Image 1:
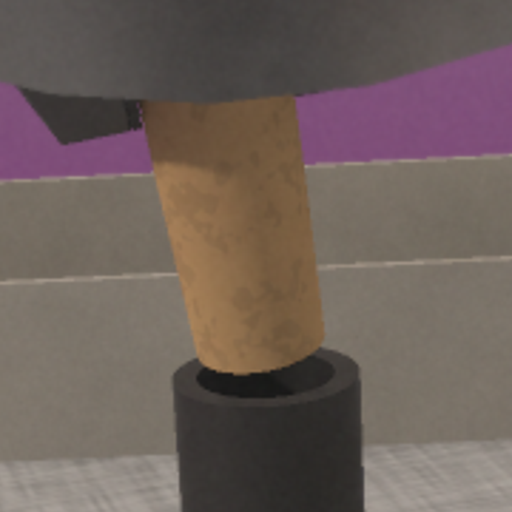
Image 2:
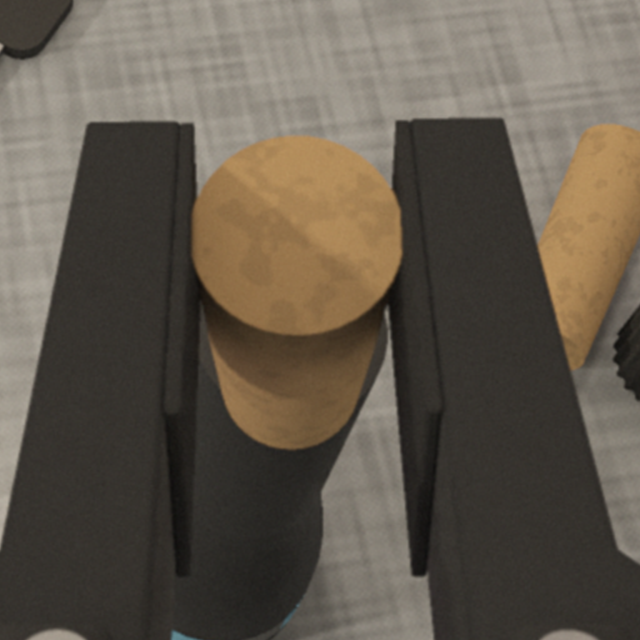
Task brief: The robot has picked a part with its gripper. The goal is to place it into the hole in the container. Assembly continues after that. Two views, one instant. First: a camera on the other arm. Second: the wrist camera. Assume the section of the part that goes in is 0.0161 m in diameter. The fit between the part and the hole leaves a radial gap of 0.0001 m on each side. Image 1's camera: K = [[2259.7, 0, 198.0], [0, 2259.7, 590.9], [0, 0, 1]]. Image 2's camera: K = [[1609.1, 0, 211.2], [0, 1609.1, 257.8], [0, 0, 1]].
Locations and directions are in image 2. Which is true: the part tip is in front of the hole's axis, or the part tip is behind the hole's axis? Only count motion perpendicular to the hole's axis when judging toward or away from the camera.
In front
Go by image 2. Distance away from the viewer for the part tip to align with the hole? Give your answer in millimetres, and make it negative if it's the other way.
9.2
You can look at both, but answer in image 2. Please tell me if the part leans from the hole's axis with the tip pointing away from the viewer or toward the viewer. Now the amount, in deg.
Away, 8 degrees
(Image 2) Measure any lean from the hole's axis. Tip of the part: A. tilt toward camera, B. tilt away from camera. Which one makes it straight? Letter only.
A
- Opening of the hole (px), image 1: (265, 374)
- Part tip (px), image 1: (260, 343)
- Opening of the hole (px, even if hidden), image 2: (290, 327)
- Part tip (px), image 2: (290, 381)
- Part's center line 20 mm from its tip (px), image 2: (292, 324)
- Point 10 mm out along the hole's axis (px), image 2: (303, 290)
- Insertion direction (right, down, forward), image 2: [-0.09, 0.44, 0.89]
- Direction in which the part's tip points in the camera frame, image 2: [0.04, 0.34, 0.94]
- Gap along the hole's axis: 7.0 mm
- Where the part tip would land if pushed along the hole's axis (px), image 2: (281, 405)
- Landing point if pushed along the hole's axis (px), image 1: (264, 401)
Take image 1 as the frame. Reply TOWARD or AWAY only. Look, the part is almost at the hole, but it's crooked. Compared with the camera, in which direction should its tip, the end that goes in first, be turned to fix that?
TOWARD
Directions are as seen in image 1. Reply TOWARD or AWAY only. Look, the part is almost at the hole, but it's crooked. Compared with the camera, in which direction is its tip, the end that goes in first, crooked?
AWAY
